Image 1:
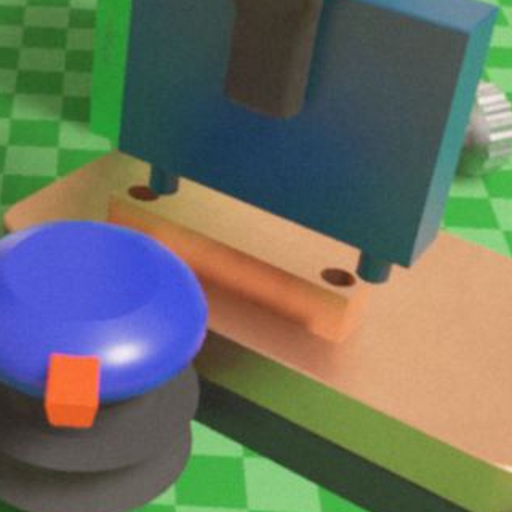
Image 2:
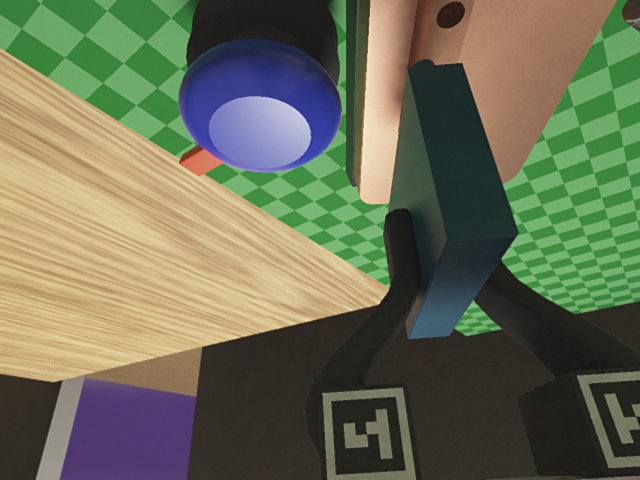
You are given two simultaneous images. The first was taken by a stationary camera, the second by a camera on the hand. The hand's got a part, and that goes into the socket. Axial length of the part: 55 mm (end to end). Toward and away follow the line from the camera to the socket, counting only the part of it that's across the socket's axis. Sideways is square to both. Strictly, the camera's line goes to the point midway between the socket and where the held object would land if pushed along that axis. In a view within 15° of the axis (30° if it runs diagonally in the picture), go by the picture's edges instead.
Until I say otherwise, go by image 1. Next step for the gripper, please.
Swing the part's rear end 4.7° away from the viewer, pivoting on its leading end. Move the part 5.0 mm to the left and 10.1 mm away from the viewer. Then push it straight in.
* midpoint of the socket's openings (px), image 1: (236, 233)
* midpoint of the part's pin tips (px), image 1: (263, 231)
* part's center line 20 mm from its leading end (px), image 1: (278, 143)
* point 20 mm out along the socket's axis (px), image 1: (254, 147)
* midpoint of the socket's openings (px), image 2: (433, 88)
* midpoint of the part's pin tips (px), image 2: (411, 131)
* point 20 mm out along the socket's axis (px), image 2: (453, 138)
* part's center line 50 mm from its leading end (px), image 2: (444, 280)
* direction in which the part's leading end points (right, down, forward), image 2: [-0.05, -0.87, 0.49]
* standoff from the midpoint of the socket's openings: 7.5 mm
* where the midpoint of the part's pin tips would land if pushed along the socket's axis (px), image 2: (406, 114)
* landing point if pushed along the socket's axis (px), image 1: (256, 263)
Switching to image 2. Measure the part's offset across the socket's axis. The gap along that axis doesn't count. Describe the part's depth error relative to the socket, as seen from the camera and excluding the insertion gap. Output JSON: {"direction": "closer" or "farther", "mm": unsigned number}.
{"direction": "farther", "mm": 5.0}
